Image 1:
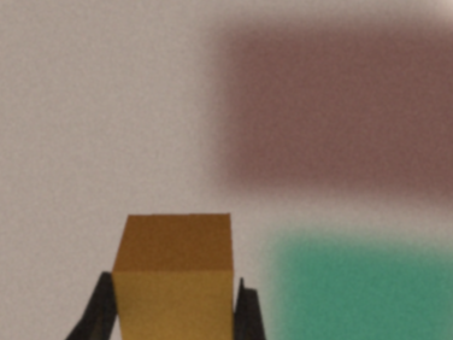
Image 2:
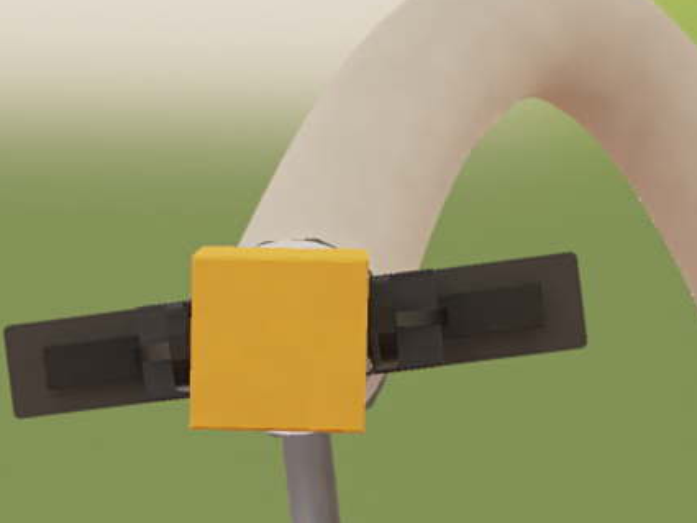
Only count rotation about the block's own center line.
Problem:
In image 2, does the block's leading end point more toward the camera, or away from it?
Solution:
Toward
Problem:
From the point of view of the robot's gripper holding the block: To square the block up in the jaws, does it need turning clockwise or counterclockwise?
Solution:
Clockwise
